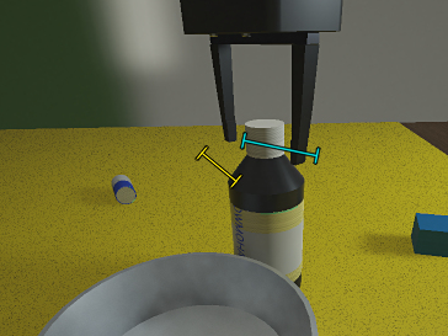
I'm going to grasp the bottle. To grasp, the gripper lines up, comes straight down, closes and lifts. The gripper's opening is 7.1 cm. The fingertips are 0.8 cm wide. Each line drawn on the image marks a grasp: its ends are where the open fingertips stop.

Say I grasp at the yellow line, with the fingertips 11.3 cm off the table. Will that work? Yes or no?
No
